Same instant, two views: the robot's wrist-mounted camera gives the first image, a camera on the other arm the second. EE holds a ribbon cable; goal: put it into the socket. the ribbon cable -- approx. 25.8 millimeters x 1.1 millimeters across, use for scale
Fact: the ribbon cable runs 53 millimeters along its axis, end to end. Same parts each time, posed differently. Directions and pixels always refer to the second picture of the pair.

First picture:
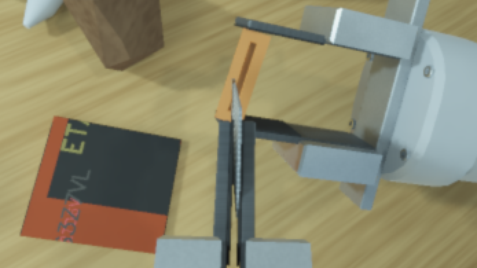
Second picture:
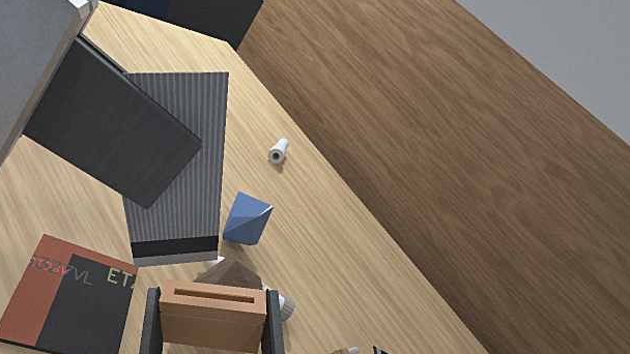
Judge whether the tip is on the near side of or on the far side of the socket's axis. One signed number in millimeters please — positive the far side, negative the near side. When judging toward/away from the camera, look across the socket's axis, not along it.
1.5
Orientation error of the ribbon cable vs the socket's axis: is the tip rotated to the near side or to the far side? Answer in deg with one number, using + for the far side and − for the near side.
3

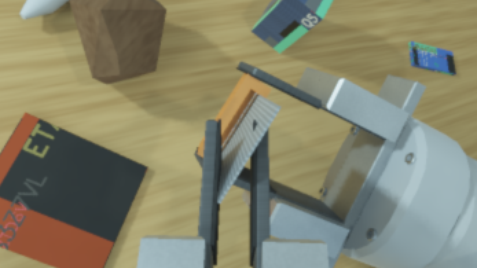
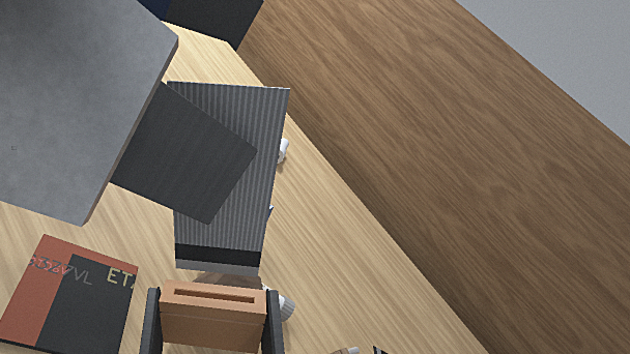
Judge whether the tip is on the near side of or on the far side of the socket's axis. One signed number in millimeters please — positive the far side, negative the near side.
-0.2
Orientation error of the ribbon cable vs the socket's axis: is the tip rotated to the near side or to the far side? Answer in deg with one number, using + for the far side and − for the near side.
0

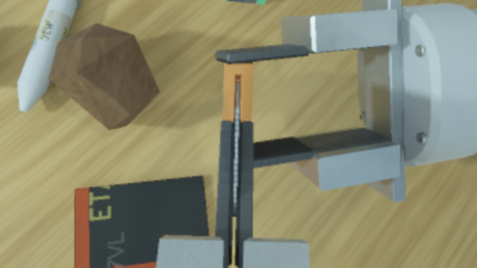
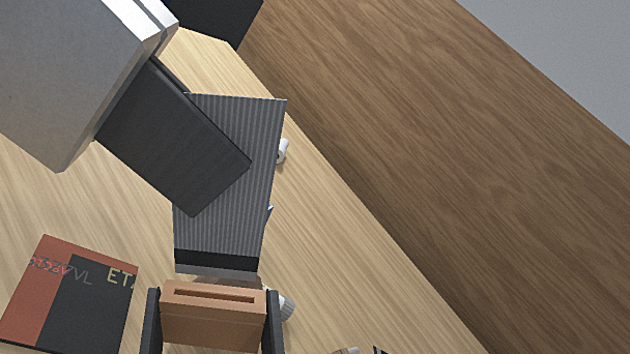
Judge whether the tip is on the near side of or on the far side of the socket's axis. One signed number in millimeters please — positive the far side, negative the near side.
0.0
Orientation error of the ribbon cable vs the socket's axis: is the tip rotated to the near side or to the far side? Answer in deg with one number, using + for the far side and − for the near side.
0

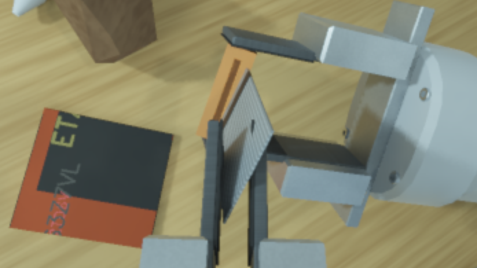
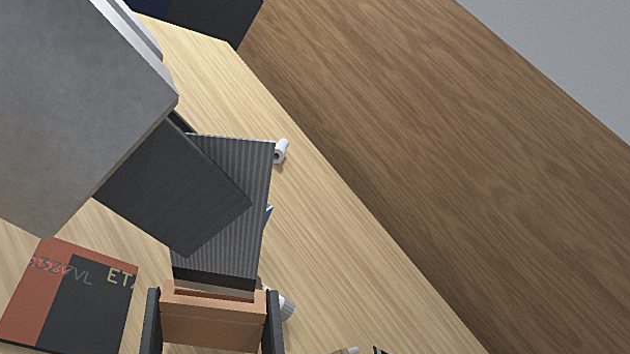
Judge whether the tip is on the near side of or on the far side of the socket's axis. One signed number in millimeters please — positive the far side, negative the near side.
-2.7
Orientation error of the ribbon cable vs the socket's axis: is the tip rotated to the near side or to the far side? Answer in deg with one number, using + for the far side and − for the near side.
8

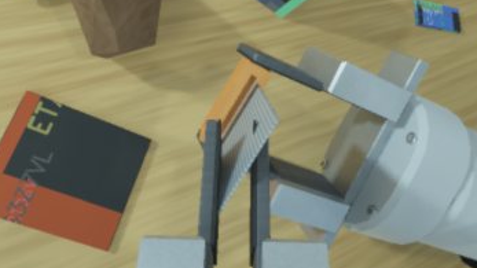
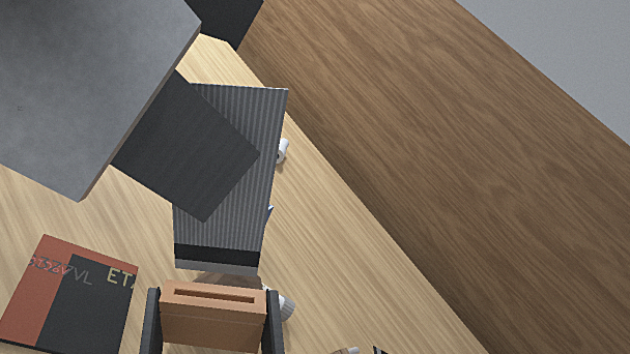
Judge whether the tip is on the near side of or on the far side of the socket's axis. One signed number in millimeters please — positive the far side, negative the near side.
0.0
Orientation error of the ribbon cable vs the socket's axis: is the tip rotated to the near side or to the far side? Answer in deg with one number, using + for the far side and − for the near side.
0
